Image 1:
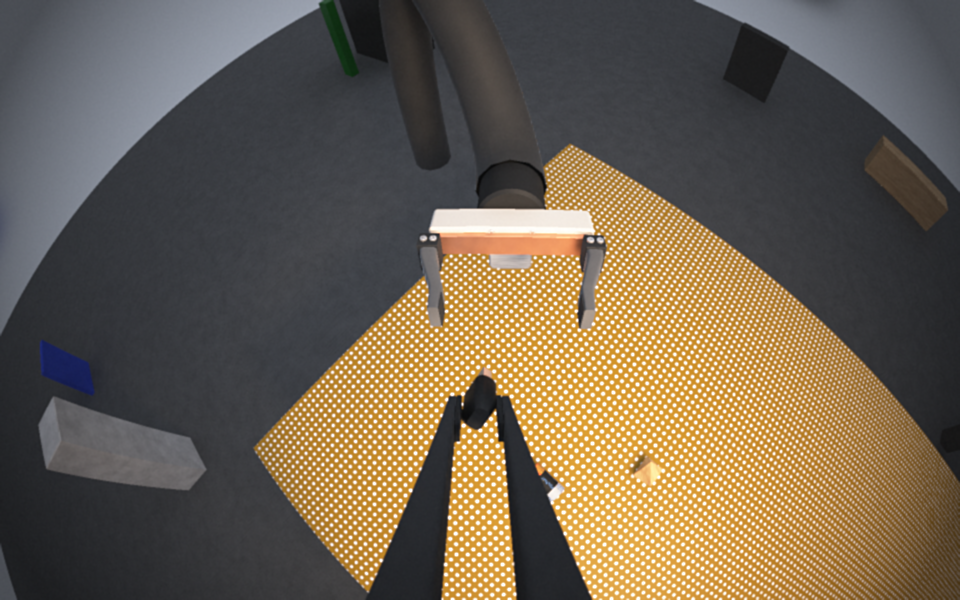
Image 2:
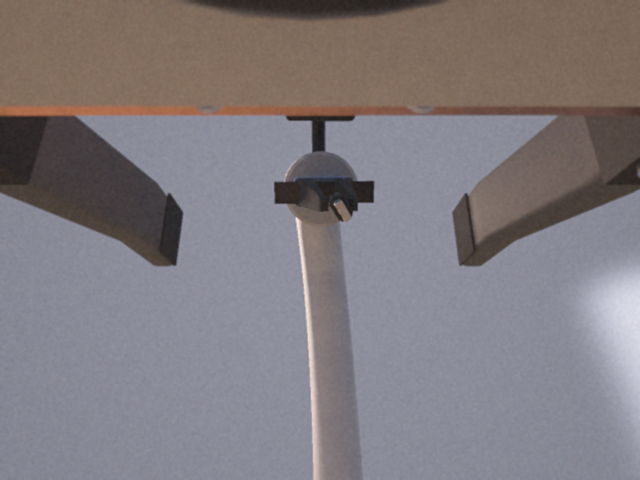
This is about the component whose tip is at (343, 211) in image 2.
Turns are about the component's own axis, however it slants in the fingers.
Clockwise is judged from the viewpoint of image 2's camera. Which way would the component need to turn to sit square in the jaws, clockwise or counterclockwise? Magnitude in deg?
Clockwise, 31°
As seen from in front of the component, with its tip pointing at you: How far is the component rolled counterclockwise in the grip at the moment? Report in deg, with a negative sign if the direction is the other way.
31
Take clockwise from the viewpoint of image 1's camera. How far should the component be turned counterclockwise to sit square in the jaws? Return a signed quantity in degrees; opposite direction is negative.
31
